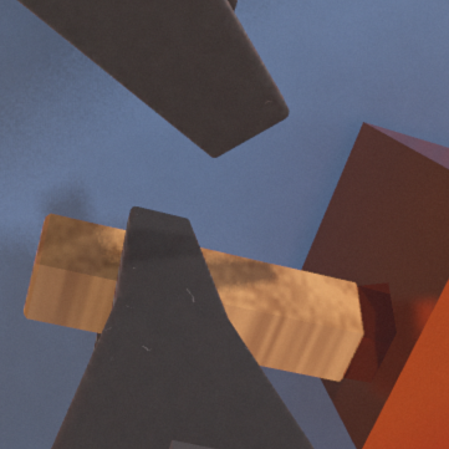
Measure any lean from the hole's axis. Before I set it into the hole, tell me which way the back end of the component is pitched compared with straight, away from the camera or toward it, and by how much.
Toward the camera by 2°
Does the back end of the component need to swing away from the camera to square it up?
Yes
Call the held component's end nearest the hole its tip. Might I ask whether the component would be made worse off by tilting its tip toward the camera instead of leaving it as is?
No
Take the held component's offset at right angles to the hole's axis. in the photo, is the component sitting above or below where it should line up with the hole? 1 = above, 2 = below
2
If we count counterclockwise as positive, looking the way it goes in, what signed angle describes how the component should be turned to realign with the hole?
3°
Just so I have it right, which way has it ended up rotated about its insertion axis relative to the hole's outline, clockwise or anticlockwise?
Clockwise
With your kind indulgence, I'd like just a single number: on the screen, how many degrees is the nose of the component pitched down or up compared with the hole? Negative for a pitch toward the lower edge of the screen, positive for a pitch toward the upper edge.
+2°
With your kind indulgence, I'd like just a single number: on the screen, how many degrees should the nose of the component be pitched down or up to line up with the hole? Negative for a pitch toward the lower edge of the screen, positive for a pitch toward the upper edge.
-2°
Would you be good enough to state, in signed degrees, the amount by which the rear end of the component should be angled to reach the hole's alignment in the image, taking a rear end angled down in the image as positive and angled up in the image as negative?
-2°
